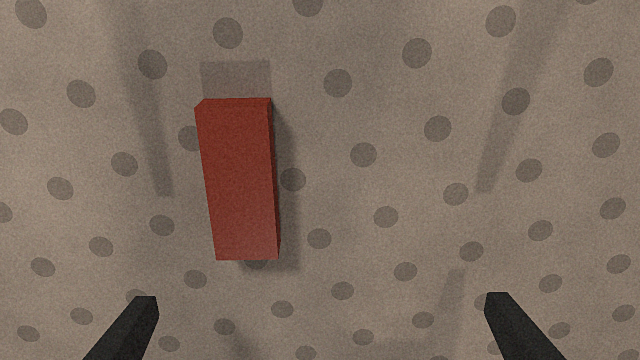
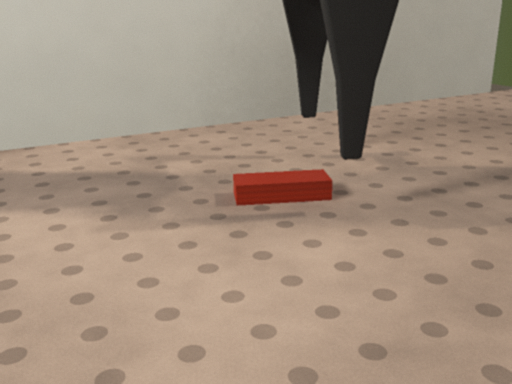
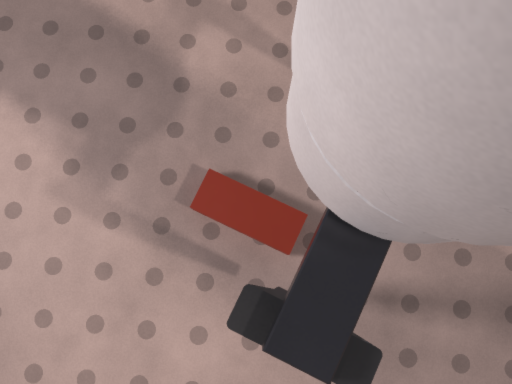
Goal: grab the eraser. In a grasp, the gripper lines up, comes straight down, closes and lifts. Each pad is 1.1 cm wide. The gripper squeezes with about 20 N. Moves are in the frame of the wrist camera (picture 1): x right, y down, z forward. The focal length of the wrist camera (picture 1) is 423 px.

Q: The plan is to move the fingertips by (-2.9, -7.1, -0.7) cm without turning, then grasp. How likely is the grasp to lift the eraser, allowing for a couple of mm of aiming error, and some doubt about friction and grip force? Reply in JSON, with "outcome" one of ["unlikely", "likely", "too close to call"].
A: {"outcome": "too close to call"}
